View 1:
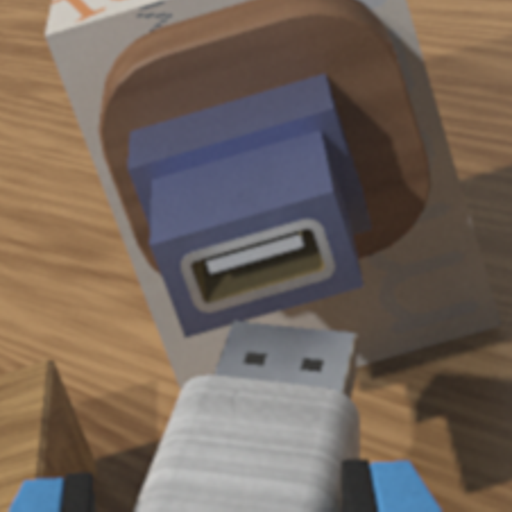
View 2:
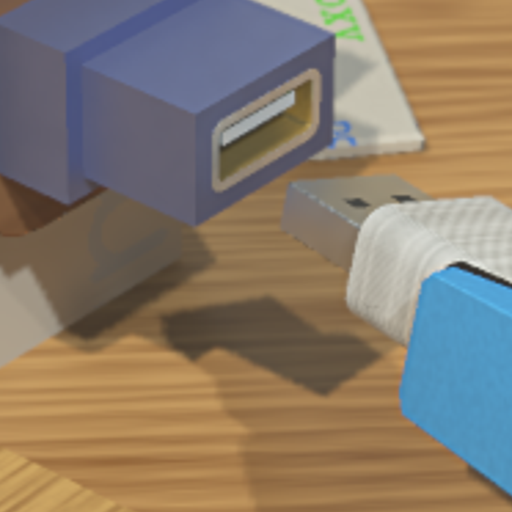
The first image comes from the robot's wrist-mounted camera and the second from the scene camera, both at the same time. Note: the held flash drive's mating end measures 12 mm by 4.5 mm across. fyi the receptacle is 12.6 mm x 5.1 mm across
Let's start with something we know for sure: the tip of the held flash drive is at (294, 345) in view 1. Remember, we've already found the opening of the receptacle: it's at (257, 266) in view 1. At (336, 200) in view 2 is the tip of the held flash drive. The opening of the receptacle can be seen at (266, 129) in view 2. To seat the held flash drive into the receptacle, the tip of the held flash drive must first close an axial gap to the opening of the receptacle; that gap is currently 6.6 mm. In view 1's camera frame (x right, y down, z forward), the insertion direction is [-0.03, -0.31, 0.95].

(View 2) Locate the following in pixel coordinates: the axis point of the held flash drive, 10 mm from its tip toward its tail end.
(406, 245)

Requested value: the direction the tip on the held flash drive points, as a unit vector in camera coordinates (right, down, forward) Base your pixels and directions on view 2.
[-0.59, -0.37, 0.72]

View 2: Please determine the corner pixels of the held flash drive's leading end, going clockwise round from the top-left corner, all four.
(287, 180), (394, 172), (384, 220), (277, 228)

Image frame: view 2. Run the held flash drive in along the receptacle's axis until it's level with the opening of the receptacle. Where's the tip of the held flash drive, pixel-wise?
(278, 174)

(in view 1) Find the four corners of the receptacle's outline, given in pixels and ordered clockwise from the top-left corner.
(188, 262), (312, 226), (326, 269), (204, 305)

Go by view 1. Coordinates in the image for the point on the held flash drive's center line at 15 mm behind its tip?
(264, 450)

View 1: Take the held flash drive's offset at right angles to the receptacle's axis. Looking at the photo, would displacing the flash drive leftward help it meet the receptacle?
Yes

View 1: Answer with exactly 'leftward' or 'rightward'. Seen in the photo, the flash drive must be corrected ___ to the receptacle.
leftward

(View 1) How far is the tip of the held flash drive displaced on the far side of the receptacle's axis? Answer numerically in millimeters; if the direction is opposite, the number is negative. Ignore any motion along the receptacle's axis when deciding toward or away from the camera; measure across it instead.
4.9

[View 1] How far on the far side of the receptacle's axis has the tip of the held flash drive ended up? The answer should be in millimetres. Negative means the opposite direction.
4.9

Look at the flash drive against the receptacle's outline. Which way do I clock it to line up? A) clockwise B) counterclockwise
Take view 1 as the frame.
B

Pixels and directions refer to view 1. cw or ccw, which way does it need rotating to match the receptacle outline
ccw

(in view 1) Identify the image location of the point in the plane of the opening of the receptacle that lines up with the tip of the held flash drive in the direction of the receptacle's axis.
(289, 305)

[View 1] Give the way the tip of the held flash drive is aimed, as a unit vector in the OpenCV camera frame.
[0.22, -0.32, 0.92]
